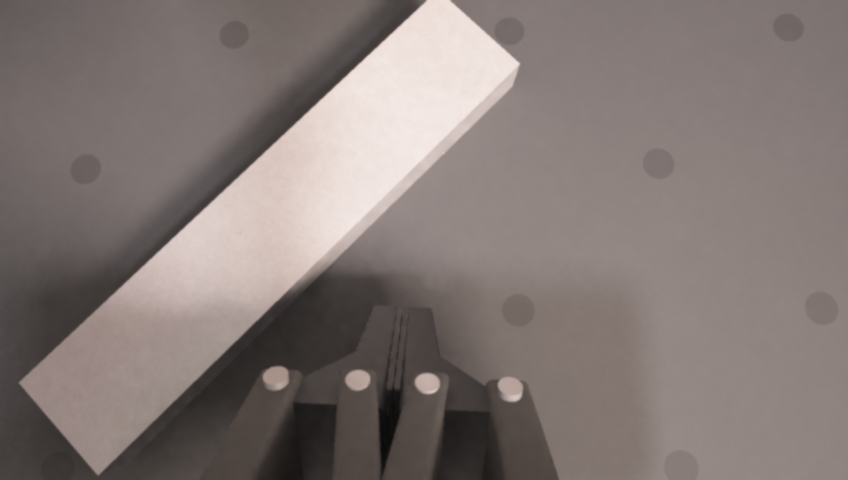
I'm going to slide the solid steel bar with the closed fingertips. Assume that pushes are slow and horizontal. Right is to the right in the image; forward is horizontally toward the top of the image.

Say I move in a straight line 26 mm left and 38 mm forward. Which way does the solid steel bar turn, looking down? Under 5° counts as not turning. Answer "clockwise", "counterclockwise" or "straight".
counterclockwise

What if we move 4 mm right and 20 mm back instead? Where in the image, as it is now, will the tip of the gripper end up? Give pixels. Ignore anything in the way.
[419, 430]
